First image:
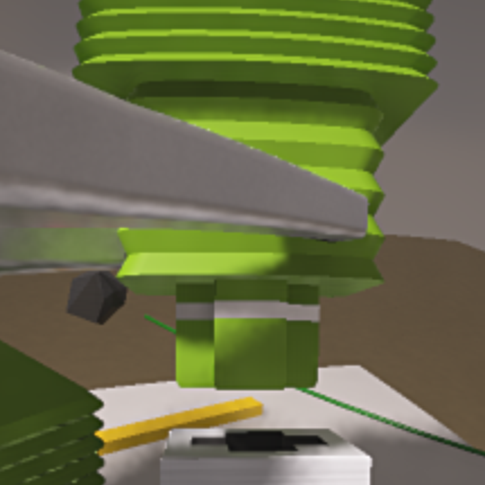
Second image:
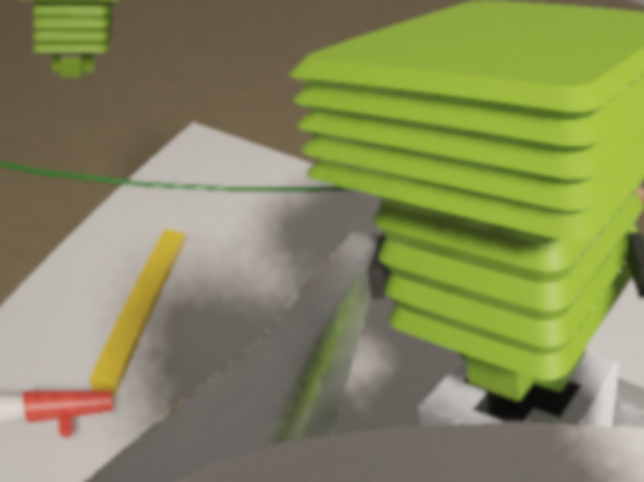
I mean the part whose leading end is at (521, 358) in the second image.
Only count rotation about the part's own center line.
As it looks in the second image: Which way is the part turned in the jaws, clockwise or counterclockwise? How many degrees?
clockwise, 29 degrees
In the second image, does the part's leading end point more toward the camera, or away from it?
away
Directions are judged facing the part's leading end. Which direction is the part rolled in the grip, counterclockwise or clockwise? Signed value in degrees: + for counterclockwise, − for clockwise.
29
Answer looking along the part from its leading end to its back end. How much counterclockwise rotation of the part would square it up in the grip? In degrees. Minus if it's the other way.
-29
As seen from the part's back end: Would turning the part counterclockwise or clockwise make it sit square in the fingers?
counterclockwise
